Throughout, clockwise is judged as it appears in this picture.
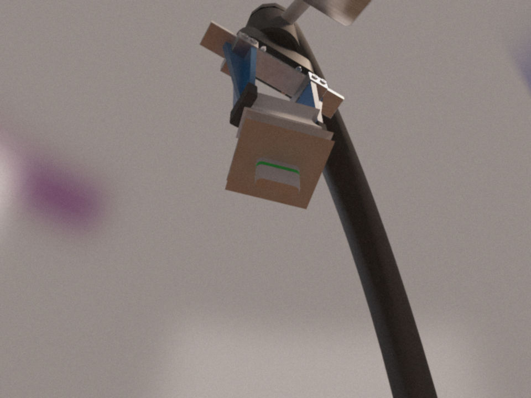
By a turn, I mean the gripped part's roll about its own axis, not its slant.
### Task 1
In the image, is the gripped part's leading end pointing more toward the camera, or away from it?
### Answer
Toward
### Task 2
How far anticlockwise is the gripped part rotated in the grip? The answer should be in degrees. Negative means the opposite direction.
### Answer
15
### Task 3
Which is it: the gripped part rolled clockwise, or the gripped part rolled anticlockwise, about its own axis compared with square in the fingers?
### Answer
Anticlockwise
